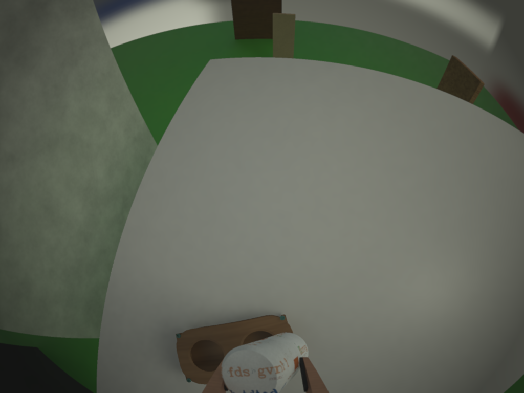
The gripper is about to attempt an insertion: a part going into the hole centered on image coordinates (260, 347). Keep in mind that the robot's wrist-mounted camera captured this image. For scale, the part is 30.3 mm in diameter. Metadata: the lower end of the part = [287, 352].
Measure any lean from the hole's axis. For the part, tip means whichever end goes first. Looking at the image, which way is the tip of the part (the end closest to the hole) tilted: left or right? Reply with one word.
right
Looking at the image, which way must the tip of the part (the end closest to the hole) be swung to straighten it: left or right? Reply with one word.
left
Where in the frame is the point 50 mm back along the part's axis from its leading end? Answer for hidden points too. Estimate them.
[259, 369]
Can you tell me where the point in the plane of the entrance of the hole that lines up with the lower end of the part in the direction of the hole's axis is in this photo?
[283, 344]
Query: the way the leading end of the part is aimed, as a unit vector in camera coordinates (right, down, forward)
[0.38, 0.47, 0.80]
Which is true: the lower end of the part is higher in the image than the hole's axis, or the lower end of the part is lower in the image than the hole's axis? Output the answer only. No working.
Higher
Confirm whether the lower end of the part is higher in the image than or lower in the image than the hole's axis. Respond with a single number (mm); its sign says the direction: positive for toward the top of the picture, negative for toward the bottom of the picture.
3.1
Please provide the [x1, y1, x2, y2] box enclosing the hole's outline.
[242, 331, 278, 363]
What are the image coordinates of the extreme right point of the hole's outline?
[278, 347]
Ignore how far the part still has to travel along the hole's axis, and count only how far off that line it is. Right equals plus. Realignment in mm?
-19.9 mm
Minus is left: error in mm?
19.9 mm
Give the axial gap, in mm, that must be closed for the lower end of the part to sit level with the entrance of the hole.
Can't tell exactly from nearly end-on: probably 27 to 48 mm. A side view would help.
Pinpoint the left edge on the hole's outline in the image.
[242, 347]
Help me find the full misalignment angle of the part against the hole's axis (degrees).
20°
